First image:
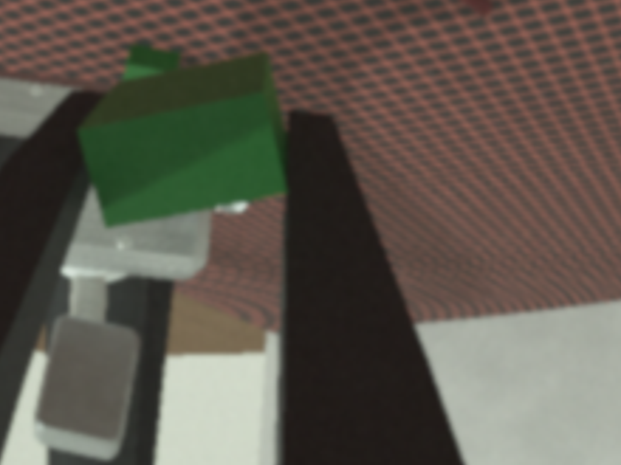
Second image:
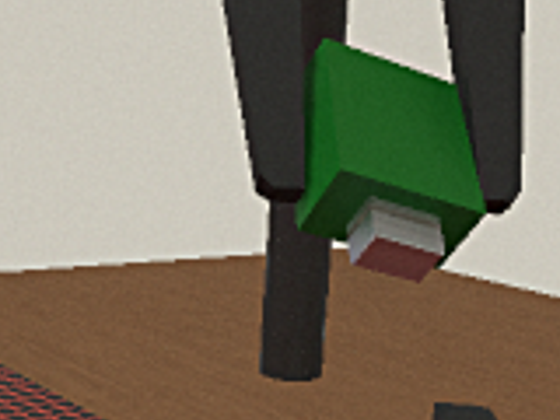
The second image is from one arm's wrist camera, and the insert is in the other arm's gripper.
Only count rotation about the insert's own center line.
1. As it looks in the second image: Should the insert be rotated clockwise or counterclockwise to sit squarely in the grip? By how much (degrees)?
18 degrees counterclockwise
